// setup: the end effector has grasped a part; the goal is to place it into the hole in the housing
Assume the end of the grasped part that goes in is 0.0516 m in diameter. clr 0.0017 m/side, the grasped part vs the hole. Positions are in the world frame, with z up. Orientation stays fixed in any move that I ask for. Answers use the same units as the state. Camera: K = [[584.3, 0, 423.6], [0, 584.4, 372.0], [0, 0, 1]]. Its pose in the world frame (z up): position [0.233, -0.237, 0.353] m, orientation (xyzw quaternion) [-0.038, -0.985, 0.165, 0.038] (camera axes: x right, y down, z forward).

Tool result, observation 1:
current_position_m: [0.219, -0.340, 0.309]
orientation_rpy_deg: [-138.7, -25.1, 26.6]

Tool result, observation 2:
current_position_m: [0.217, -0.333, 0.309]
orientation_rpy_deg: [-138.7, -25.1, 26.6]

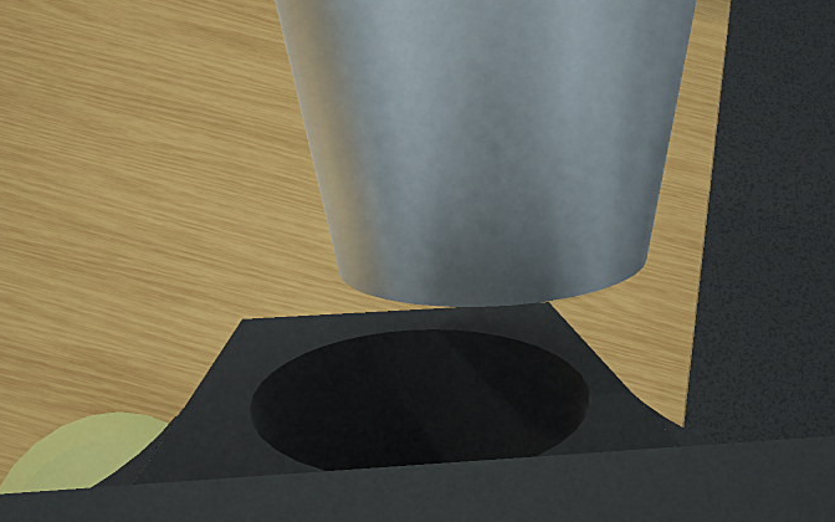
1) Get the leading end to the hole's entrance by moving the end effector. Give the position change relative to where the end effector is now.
[0.014, 0.021, -0.005]
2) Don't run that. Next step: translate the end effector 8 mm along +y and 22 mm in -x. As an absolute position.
[0.195, -0.325, 0.309]
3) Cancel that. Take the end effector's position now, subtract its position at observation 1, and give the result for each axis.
[-0.002, 0.007, 0.000]
